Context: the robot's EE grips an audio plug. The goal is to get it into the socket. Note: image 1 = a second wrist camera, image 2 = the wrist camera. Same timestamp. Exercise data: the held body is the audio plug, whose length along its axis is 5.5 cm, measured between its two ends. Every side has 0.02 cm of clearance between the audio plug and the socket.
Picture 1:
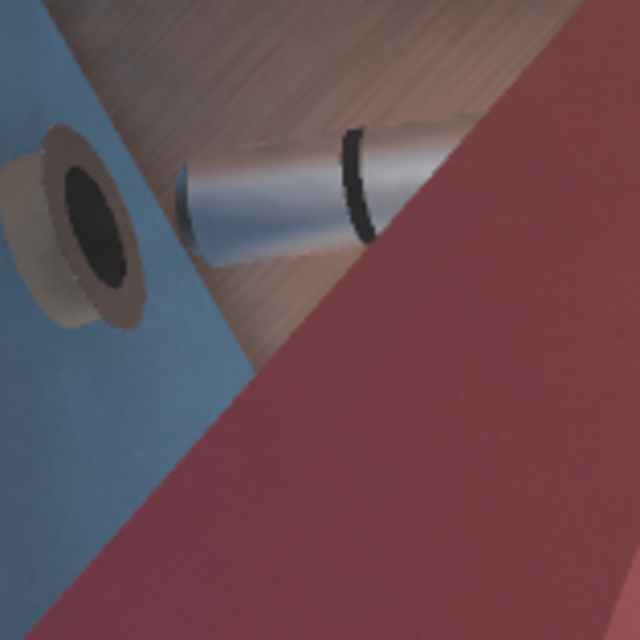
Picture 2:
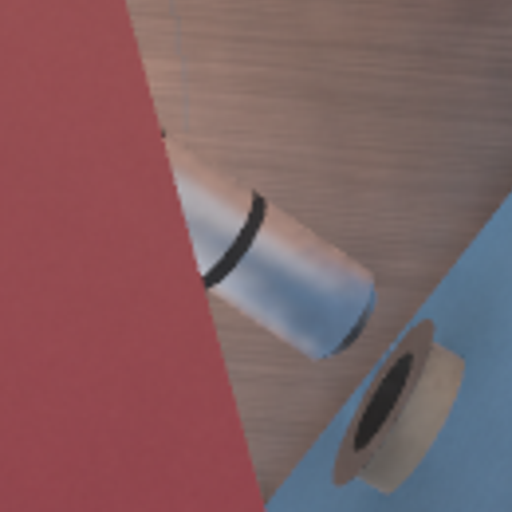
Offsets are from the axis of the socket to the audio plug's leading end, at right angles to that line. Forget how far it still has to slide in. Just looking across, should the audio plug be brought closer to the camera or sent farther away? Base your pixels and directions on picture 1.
closer
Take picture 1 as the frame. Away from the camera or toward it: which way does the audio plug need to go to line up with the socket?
toward
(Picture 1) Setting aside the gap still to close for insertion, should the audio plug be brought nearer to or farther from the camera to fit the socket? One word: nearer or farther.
nearer
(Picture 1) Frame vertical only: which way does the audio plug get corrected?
Toward the top
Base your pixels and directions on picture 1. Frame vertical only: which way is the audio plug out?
Toward the bottom
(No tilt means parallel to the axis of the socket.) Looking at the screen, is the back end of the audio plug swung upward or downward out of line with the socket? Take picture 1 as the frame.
downward
